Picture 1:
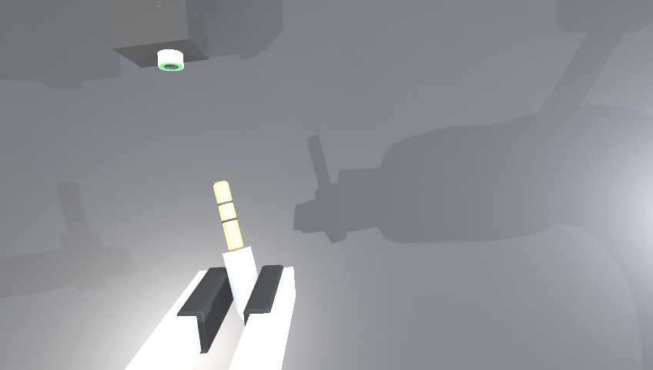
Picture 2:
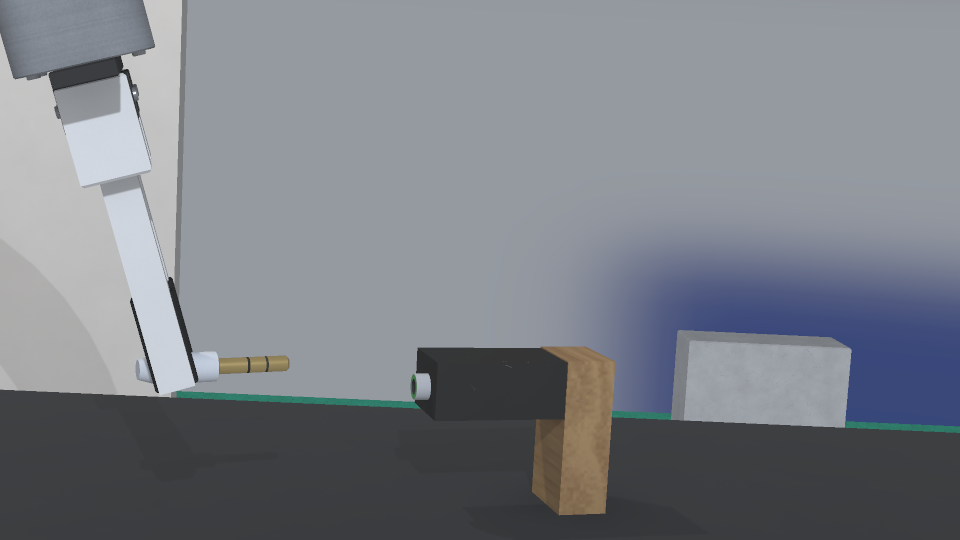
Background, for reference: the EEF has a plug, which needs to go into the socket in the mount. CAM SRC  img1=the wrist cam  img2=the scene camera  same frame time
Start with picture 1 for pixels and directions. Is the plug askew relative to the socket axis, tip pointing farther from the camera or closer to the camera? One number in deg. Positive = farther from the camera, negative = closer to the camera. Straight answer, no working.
+3
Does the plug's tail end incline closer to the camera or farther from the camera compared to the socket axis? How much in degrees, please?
3° closer
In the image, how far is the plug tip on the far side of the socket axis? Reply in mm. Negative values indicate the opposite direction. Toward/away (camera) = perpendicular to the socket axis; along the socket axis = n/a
-23.5
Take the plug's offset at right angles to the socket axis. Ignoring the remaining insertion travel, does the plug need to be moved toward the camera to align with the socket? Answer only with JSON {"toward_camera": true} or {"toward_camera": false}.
{"toward_camera": false}
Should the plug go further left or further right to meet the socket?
left
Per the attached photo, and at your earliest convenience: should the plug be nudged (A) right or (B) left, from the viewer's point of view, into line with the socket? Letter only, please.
B
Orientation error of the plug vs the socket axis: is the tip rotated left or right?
Left
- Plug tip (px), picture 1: [220, 182]
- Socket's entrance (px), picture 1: [171, 66]
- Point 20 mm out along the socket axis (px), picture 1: [174, 107]
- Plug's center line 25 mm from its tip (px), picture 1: [233, 238]
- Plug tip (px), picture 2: [288, 363]
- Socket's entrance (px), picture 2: [413, 386]
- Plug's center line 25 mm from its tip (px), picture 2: [227, 365]
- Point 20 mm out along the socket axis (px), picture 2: [368, 387]
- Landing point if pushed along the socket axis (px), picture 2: [429, 362]
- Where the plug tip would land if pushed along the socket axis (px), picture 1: [209, 48]
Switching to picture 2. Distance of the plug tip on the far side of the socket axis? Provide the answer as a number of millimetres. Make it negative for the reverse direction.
-27.4
